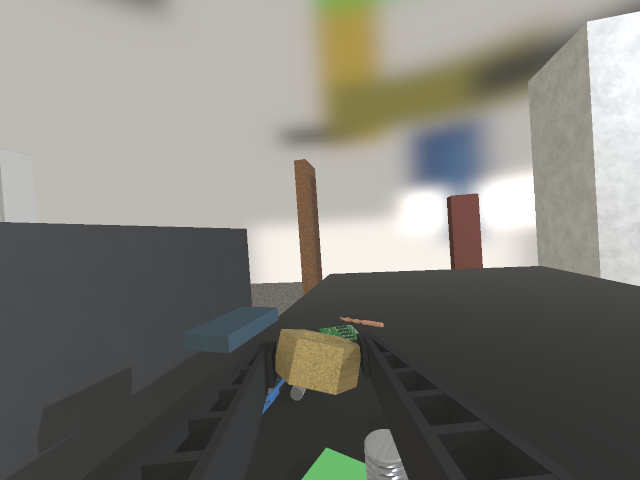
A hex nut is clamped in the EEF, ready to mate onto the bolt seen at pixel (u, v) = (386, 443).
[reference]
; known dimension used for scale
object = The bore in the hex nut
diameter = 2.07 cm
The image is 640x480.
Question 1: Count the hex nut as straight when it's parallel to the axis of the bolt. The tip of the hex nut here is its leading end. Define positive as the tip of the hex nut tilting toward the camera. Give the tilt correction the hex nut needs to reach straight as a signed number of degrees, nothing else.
-13

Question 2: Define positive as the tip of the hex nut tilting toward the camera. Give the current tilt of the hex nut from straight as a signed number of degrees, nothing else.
13

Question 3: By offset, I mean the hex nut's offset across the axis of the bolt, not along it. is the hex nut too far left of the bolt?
yes

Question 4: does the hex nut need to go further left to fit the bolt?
no

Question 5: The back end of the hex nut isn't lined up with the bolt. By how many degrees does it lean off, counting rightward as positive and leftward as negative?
+14°

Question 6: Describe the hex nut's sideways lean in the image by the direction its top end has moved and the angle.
Right, 14°

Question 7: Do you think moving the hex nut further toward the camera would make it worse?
Yes
